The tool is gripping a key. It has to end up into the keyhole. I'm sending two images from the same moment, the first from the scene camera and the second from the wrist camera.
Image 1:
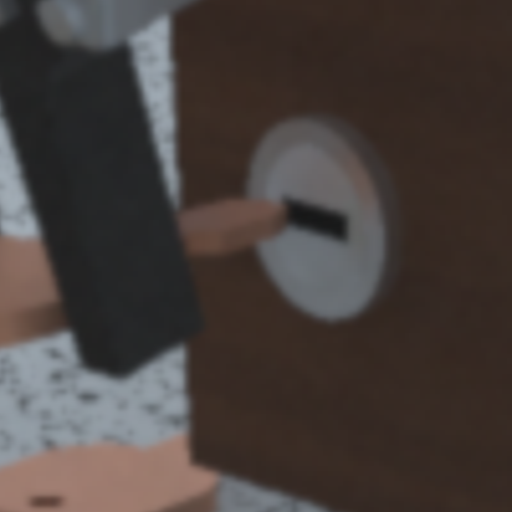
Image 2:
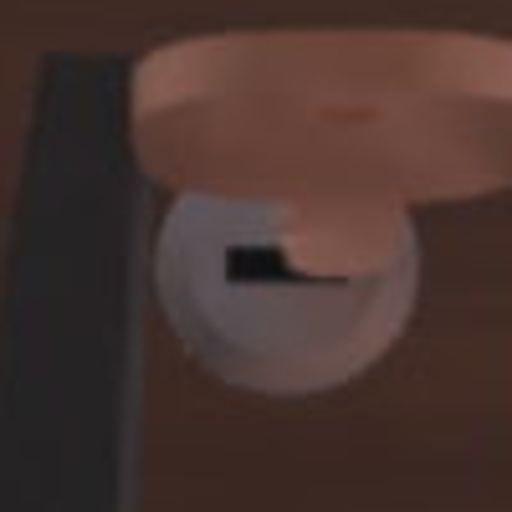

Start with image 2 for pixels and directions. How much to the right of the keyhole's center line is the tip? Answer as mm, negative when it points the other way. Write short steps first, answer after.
Tip at (333, 261), keyhole at (286, 264)
Gap along the axis ≈ 1.6 mm
Pushed straight in, it lands at (333, 266)
Its miss has a component of 46.6 px to the right
Scale that way ≈ 12.88 px/mm
Offset = 46.6 / 12.88 = 3.6 mm
=> 3.6
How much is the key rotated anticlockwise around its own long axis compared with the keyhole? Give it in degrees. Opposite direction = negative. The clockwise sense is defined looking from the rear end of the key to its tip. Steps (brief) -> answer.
Across its tip, its midline runs from (315, 262) to (350, 261)
Matched to the keyhole, that would run from (315, 262) to (350, 261)
So it's rolled about 0°
=> 0
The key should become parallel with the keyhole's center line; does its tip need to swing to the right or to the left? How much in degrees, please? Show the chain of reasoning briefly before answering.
Tip at (333, 261)
30 mm back along its center line: (339, 157)
If it were straight, that would be at (324, 156)
The difference has a component of 14.2 px to the right
At about 16.02 px/mm, that's 14.2 / 16.02 = 0.9 mm
Its rear end leans asin(0.9 / 30) = 2° that way, so its tip points to the left
=> 2° right
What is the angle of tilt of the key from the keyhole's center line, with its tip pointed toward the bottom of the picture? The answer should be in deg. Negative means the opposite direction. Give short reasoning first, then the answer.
Tip at (333, 261)
30 mm back along its center line: (339, 157)
If it were straight, that would be at (324, 156)
The difference has a component of 0.7 px toward the bottom of the picture
At about 15.23 px/mm, that's 0.7 / 15.23 = 0.0 mm
Its rear end leans asin(0.0 / 30) = 0° that way
=> 0
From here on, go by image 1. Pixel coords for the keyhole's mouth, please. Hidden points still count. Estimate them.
(315, 219)
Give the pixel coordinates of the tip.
(278, 214)
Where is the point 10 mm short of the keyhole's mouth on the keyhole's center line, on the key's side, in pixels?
(238, 241)
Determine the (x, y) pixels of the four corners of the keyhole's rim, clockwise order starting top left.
(282, 195), (347, 213), (348, 243), (284, 225)
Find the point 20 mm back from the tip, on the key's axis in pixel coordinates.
(118, 256)
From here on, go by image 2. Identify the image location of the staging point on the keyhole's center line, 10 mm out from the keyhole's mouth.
(281, 234)
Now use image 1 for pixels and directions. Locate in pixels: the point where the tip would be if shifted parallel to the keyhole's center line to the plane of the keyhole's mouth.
(291, 210)
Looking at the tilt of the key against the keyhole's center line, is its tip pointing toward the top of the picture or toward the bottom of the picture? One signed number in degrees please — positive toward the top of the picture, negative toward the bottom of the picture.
-1
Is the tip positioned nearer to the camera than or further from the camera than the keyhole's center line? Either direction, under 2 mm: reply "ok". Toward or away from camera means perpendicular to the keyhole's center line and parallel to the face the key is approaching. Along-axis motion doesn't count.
Further
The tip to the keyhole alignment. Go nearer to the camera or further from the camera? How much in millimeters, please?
3.3 mm nearer
